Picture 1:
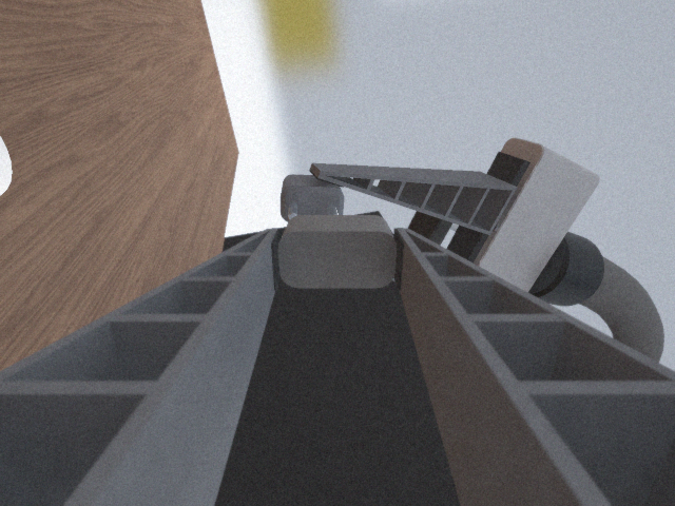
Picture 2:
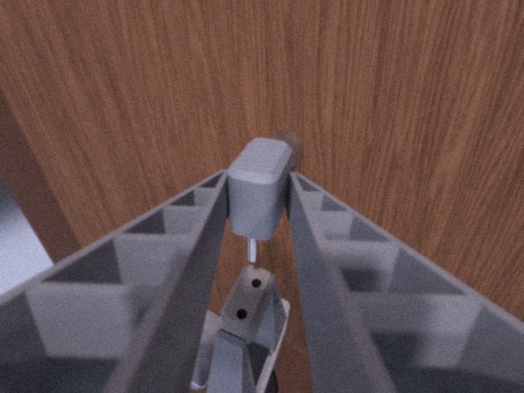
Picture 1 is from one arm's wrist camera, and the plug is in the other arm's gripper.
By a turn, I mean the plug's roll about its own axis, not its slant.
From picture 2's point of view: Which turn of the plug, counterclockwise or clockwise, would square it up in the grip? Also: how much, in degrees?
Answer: Counterclockwise, 17°
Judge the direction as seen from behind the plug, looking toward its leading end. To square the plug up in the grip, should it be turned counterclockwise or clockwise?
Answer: Counterclockwise
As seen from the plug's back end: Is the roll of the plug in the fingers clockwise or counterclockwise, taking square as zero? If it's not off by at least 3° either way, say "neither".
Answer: Clockwise
